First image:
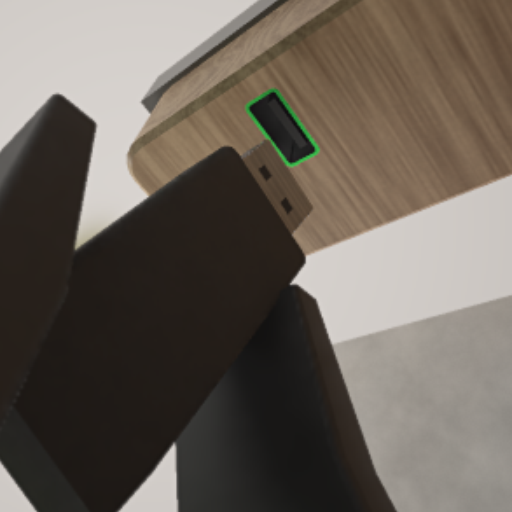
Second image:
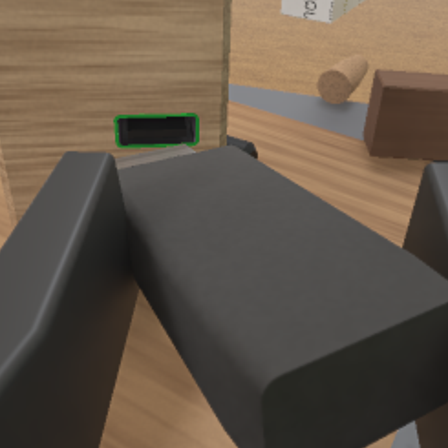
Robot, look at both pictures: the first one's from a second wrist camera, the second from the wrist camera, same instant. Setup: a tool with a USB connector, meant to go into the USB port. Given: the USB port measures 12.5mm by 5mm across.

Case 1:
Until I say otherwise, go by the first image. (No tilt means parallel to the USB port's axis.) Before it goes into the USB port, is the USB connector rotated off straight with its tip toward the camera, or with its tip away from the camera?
It's rotated with its tip away from the camera.
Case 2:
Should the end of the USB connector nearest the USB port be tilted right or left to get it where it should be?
left
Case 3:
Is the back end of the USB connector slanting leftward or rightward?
It slants leftward.
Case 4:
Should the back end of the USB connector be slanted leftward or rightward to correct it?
It should be slanted rightward.
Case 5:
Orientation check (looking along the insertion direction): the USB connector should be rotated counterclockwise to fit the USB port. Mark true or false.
False
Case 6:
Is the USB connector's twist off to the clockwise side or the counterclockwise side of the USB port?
counterclockwise
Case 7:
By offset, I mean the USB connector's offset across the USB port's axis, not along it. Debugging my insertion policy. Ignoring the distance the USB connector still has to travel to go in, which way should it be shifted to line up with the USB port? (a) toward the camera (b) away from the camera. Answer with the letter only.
a
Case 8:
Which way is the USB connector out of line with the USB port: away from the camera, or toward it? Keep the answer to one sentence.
It is out of line away from the camera.
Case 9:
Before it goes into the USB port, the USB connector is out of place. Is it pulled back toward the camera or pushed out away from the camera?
Pushed out
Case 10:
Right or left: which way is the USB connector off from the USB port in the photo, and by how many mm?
Right, 0.9 mm
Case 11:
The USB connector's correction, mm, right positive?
-0.9 mm
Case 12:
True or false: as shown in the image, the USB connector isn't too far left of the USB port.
True
